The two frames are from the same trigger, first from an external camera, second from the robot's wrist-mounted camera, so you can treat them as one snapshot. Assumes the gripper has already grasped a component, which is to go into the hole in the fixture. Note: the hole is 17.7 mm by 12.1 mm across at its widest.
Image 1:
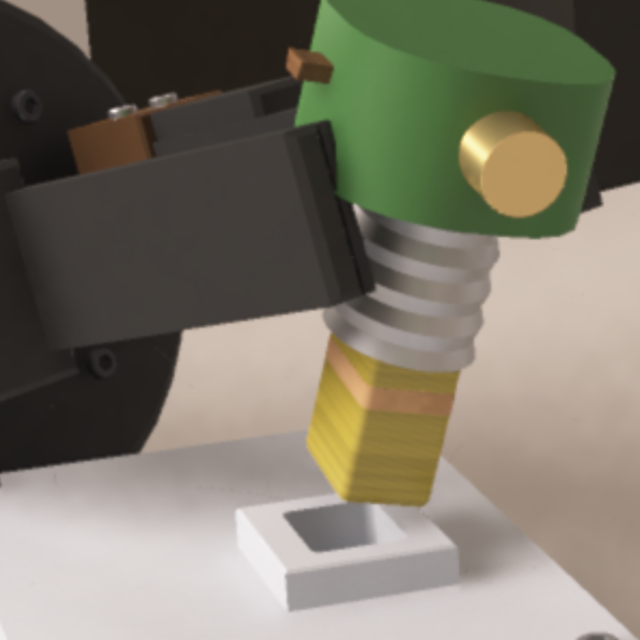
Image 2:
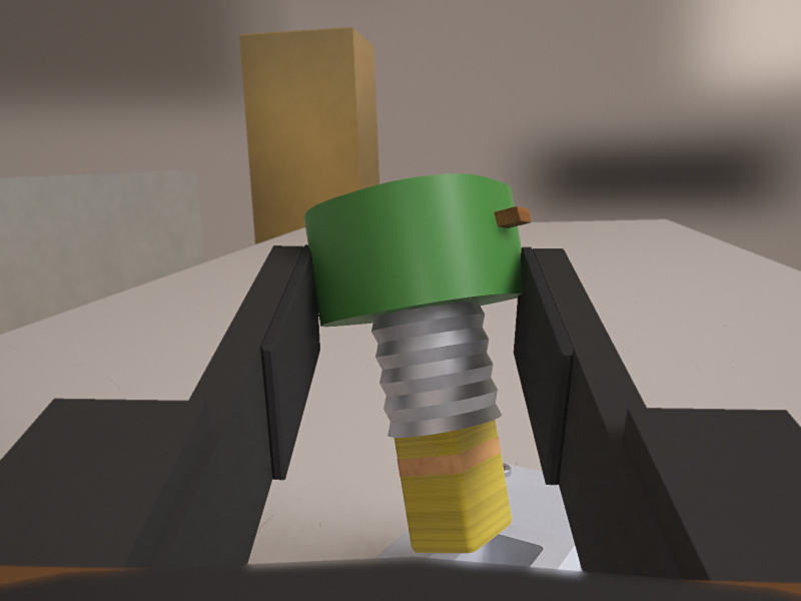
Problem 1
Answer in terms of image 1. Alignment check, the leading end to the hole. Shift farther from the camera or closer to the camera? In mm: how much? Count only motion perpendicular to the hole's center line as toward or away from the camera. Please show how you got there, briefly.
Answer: Image 1: leading end at (365, 476), hole at (343, 525)
Image 2: leading end at (464, 537), hole at (493, 561)
Let g be the gap along the axis, d the offset away from image 1's camera, and s the offset to the right in image 1
s ≈ 3.2 mm
In image 1 it looks 5.9 mm out along the axis: 0.95 g + 0.31 d = 5.9
In image 2 it looks 3.7 mm out along the axis: 0.85 g - 0.41 d + 0.33 s = 3.7
Solving: g = 5.0 mm, d = 3.8 mm
=> 3.8 mm closer
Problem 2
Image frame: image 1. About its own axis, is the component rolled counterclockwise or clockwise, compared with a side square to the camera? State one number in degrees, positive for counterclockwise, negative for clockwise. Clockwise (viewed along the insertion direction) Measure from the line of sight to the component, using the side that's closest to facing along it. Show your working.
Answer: Across its leading end, its midline runs from (323, 473) to (407, 479)
Square to the camera, that would run from (322, 466) to (409, 486)
So it's rolled about 22° counterclockwise
=> 22
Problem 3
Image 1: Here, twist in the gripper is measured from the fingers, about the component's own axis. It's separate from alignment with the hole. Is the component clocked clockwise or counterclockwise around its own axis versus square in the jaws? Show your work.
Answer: Across its leading end, its midline runs from (323, 473) to (407, 479)
Square in the fingers, that would run from (335, 483) to (395, 469)
So it's rolled about 30° clockwise
=> clockwise
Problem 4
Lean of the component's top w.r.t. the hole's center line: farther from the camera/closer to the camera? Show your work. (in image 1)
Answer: If it were straight, the component would be seen about 73° from end-on
It's seen about 68° from end-on
Its top leans 73 - 68 = 5° closer to the camera, so its leading end points farther from the camera
=> closer
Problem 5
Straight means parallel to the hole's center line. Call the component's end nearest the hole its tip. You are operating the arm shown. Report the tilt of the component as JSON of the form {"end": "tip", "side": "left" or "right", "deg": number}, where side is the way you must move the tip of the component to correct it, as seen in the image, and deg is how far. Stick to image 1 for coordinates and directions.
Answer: {"end": "tip", "side": "right", "deg": 16}
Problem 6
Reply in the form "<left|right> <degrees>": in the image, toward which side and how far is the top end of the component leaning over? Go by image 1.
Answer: right 16
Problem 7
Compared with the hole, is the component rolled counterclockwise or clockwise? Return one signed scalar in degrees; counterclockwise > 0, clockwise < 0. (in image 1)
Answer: 3
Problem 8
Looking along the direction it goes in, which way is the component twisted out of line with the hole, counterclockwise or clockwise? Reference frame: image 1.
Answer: It's twisted 3° counterclockwise out of line.
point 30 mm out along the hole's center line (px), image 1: (325, 292)
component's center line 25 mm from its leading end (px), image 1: (408, 292)
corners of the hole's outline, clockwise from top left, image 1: (279, 512), (372, 498), (409, 538), (313, 553)
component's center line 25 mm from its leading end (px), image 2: (440, 392)
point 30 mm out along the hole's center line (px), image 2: (491, 396)
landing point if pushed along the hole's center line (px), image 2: (464, 563)
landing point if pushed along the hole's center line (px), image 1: (368, 513)
